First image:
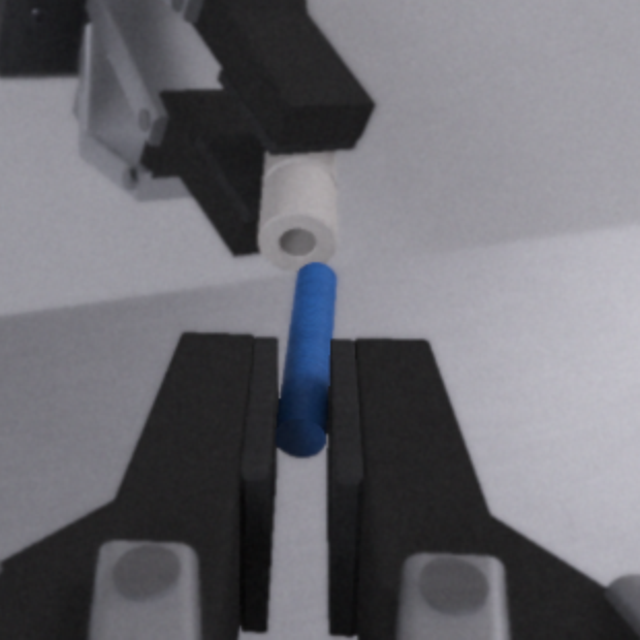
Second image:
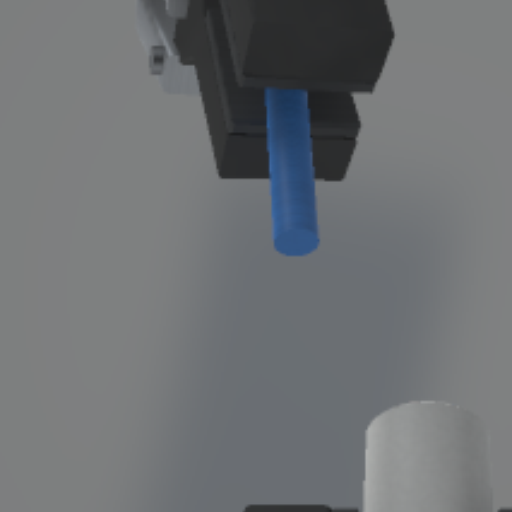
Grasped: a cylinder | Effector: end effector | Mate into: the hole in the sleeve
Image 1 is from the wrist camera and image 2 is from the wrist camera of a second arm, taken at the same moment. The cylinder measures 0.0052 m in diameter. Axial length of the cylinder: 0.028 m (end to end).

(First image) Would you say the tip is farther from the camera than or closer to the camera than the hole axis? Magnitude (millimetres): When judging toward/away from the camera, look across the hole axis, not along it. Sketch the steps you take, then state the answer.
The first image: tip at (316,279), hole at (297,244)
The second image: tip at (296,242), hole at (427,433)
Let g be the gap along the axis, d the offset away from the first image's camera, and s the offset to the right in the first image
s ≈ 2.7 mm
In the first image it looks 4.3 mm out along the axis: 0.65 g + 0.76 d - 0.01 s = 4.3
In the second image it looks 21.2 mm out along the axis: 0.85 g - 0.16 d - 0.51 s = 21.2
Solving: g = 23.8 mm, d = -14.7 mm
So: Closer, 14.7 mm

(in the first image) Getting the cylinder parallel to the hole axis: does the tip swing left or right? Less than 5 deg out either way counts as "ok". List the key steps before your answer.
Tip at (316,279)
20 mm back along its center line: (305,386)
If it were straight, that would be at (315,406)
The difference has a component of 10.5 px left
At about 9.41 px/mm, that's 10.5 / 9.41 = 1.1 mm
Its rear end leans asin(1.1 / 20) = 3° that way, so its tip points right
So: ok

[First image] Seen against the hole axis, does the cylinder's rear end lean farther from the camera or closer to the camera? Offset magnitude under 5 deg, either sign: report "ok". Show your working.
If it were straight, the cylinder would be seen about 42° from end-on
It's seen about 34° from end-on
Its rear end leans 42 - 34 = 8° closer to the camera, so its tip points farther from the camera
So: Closer
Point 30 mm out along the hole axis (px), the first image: (292,396)
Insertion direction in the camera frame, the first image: [0.05, -0.56, 0.83]
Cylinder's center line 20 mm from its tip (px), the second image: (287,112)
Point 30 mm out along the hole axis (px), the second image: (427,213)
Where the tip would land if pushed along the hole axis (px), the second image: (278,423)
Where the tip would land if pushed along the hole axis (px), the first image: (317,167)

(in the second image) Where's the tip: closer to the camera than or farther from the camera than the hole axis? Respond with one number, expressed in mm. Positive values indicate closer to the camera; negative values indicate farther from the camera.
0.6
